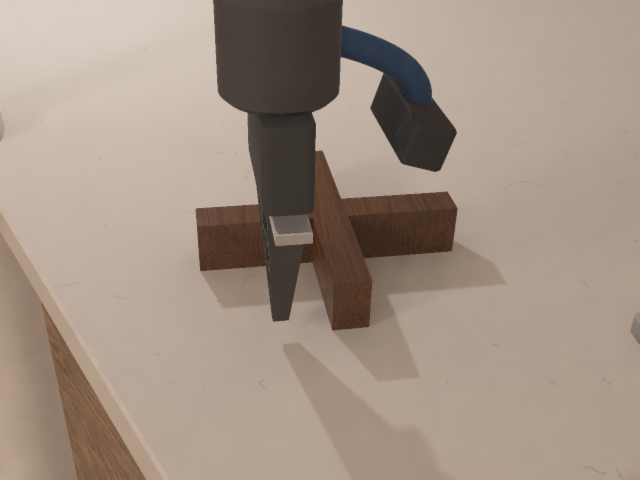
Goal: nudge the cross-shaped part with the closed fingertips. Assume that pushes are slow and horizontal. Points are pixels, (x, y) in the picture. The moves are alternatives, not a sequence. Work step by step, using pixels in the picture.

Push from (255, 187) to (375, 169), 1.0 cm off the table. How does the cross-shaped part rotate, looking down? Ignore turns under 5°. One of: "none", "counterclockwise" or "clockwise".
Center of mass: (326, 230)
Looking along the push, its line passes 7.7 cm left of the center of mass.
Pushing on the left turns it clockwise.
Answer: clockwise

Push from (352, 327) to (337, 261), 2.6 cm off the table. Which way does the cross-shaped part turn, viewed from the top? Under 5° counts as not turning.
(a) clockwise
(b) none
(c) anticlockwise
Center of mass: (326, 230)
The line of the push goes through the center of mass.
That leaves almost no lever to turn it.
Answer: b

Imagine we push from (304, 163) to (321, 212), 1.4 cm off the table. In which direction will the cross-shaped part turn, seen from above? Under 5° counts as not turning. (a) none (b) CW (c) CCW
Center of mass: (326, 230)
Looking along the push, its line passes 0.1 cm left of the center of mass.
That leaves almost no lever to turn it.
Answer: a

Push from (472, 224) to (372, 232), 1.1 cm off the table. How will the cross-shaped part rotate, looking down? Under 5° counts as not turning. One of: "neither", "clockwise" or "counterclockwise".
Center of mass: (326, 230)
Looking along the push, its line passes 0.2 cm right of the center of mass.
That leaves almost no lever to turn it.
Answer: neither

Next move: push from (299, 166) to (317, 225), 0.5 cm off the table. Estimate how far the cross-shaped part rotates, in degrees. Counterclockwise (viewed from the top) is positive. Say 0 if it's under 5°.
Center of mass: (326, 230)
Looking along the push, its line passes 0.1 cm right of the center of mass.
That leaves almost no lever to turn it.
Answer: 0
